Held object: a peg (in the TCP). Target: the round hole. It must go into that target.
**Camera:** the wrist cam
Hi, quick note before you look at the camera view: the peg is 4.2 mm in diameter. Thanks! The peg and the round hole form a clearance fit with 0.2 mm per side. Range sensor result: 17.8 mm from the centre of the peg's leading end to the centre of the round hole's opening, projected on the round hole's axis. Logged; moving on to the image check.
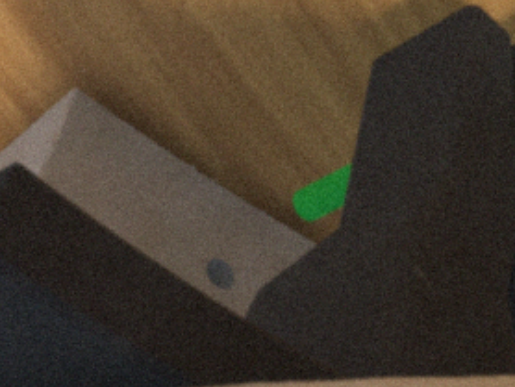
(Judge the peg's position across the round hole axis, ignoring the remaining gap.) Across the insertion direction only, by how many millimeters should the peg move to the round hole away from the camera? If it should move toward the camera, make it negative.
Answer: -0.8 mm
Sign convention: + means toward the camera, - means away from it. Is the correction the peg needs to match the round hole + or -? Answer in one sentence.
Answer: The correction is +.
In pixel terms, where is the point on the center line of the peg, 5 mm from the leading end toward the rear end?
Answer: (332, 192)
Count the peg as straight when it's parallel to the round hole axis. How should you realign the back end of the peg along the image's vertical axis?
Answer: Tilt it up
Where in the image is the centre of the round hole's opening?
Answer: (220, 274)
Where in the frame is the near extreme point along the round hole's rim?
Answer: (210, 280)
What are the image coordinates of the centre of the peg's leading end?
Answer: (302, 207)
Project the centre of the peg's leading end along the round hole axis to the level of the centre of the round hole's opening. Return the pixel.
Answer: (216, 259)
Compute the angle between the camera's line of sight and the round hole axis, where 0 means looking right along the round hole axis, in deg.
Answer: 44 deg
